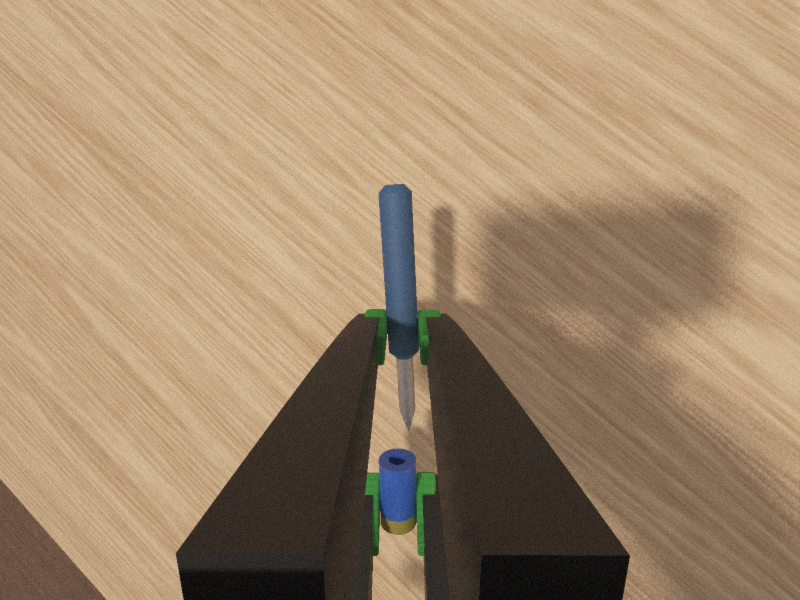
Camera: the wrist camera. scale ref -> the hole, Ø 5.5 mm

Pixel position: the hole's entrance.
(397, 459)
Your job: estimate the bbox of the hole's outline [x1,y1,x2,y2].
[388, 454, 406, 464]
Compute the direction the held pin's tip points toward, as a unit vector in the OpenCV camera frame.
[0.06, 0.96, 0.27]
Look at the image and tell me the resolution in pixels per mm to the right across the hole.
3.2
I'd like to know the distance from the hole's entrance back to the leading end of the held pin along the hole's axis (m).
0.0093 m
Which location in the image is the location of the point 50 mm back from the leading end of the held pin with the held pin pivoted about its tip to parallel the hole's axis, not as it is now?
(407, 275)
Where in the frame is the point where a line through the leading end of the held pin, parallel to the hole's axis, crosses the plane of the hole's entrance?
(408, 455)
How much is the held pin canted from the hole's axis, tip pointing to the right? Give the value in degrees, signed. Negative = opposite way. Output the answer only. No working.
2
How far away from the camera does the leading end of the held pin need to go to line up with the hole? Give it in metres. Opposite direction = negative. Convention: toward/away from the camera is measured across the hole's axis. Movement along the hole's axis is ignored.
-0.0019
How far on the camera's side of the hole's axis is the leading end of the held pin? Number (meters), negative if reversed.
-0.0019
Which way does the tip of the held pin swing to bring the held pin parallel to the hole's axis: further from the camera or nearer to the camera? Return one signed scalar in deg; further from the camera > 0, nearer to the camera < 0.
0
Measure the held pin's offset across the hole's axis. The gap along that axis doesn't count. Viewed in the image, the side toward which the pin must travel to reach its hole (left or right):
Left
